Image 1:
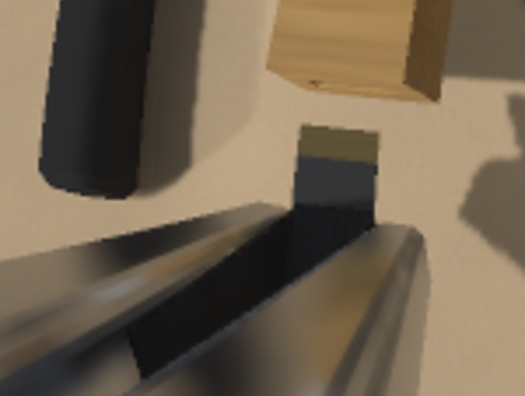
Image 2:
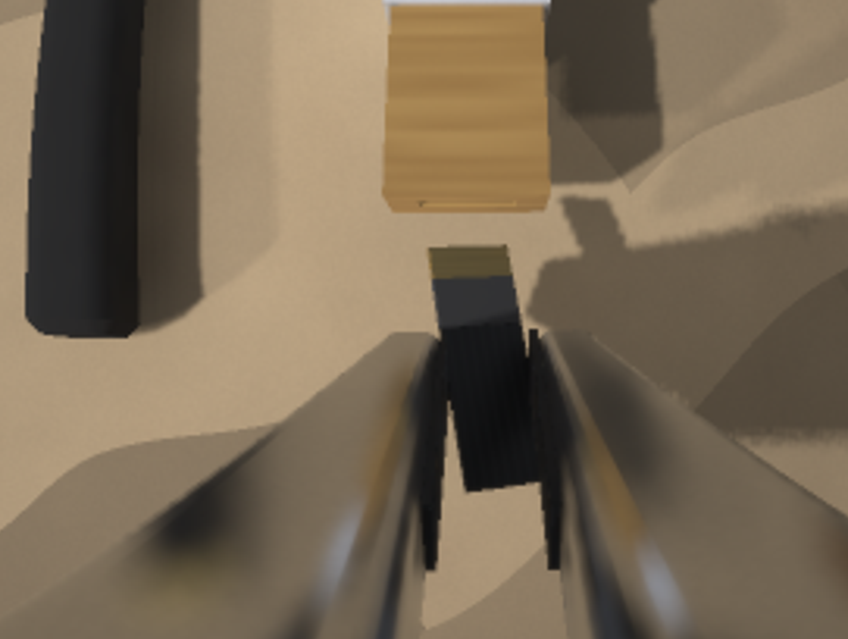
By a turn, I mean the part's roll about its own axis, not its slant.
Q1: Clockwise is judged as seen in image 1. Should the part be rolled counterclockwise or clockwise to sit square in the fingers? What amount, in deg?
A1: 19° counterclockwise
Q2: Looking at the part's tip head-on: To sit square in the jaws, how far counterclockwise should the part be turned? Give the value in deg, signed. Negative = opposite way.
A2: -19
